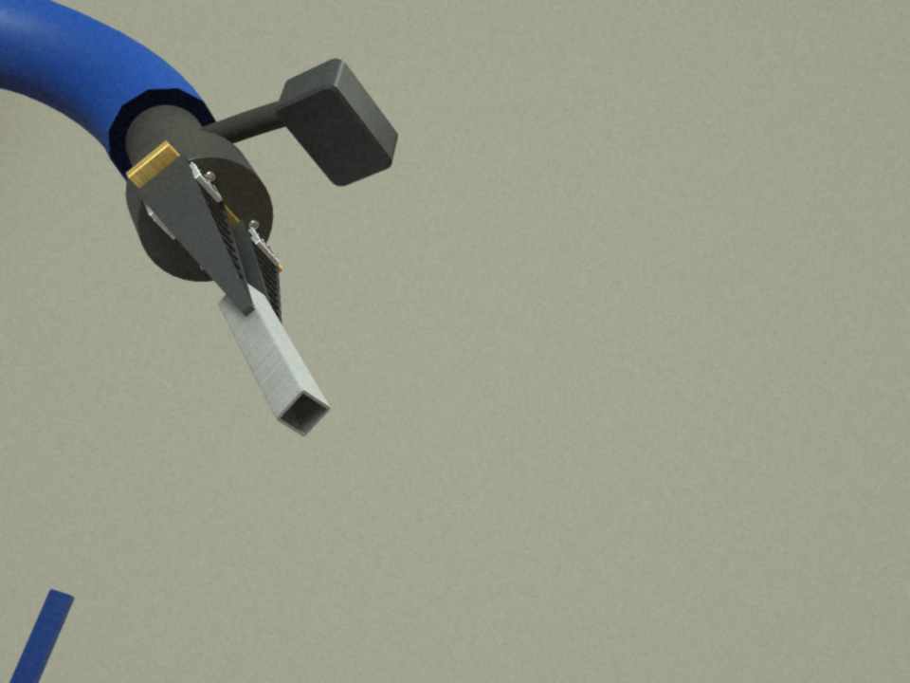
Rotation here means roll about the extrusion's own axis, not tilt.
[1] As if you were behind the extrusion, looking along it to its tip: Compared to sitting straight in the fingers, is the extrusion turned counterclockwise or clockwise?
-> Clockwise

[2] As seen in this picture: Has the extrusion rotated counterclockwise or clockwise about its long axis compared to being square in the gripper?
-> Counterclockwise

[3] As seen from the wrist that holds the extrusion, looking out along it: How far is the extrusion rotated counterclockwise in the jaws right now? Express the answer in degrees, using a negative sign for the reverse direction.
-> -9

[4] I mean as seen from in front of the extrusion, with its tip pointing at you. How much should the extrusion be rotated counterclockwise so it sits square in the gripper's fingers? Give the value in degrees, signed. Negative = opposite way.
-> -9
